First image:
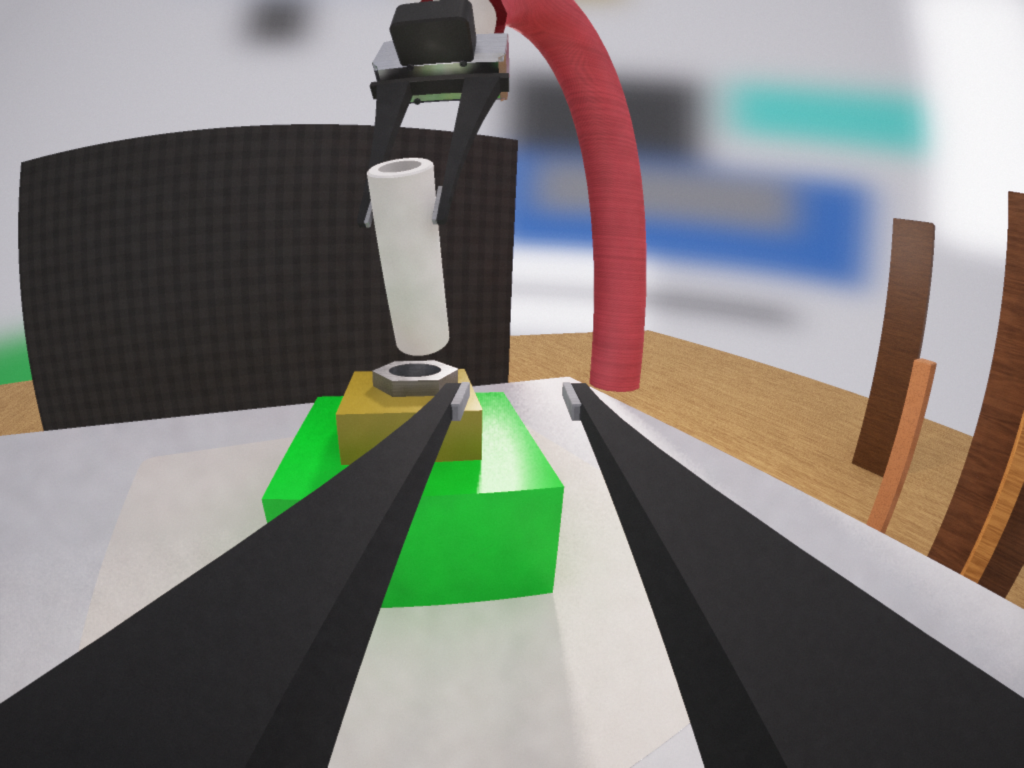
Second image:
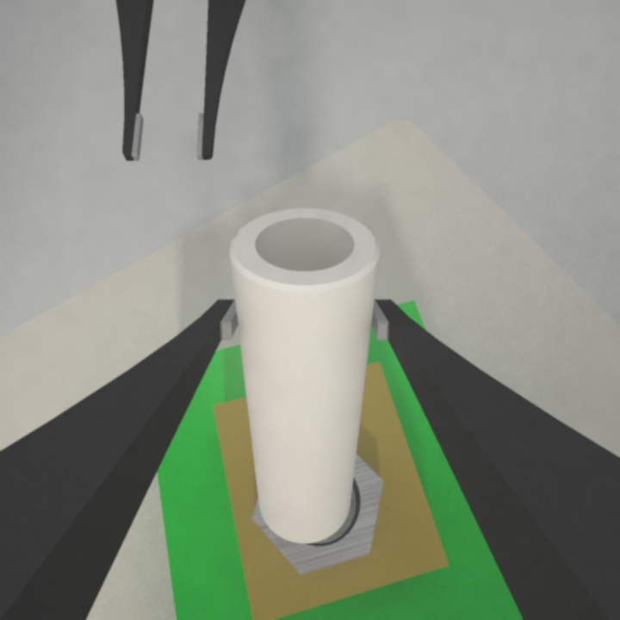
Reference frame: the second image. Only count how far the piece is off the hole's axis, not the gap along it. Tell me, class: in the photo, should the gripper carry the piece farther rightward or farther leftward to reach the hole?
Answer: It should carry it farther rightward.
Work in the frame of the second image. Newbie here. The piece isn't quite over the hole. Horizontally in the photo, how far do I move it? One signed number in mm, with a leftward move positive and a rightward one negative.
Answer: -5 mm
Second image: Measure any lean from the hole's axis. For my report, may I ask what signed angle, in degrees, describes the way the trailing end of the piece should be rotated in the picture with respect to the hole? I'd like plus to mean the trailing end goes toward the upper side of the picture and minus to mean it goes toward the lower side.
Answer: -26°
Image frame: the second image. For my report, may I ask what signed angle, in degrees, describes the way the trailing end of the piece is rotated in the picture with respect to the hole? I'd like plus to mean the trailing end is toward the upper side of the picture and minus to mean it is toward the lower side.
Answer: +26°
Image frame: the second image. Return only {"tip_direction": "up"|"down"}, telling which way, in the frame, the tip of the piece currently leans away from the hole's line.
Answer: {"tip_direction": "down"}
